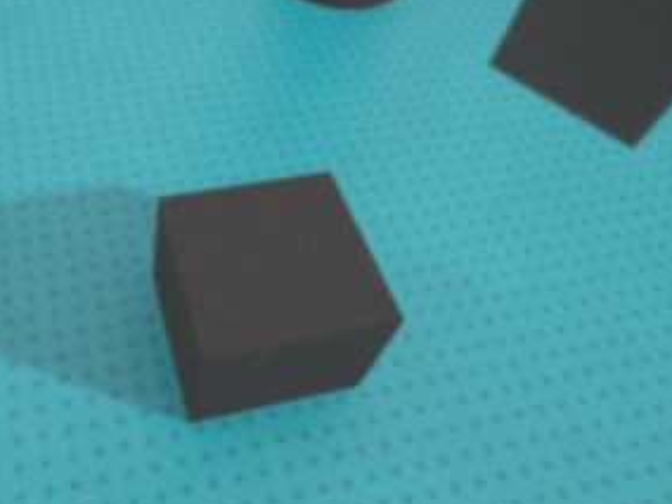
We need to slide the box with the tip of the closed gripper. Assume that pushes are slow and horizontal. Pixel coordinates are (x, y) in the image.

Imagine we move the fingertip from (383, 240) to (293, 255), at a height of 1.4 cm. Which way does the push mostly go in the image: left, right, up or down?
left

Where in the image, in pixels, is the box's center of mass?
(261, 294)

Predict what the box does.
It slides, and turns counterclockwise by about 30° (seen from above).
